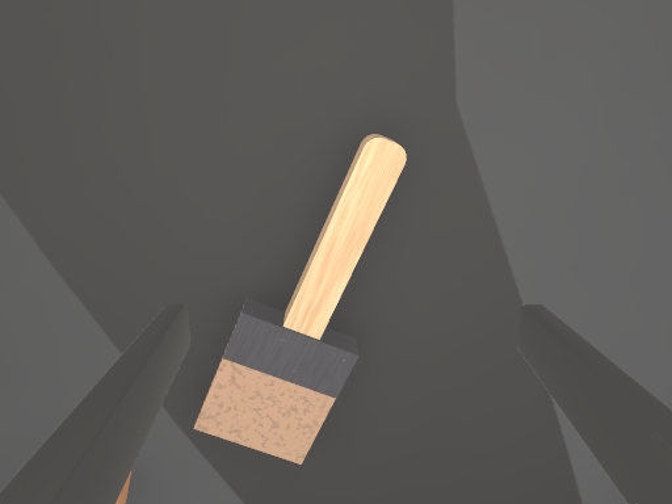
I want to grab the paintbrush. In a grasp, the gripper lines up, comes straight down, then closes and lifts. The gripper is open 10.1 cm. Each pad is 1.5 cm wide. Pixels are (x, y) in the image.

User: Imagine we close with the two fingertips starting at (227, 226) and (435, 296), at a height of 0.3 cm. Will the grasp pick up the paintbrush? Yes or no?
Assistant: Yes
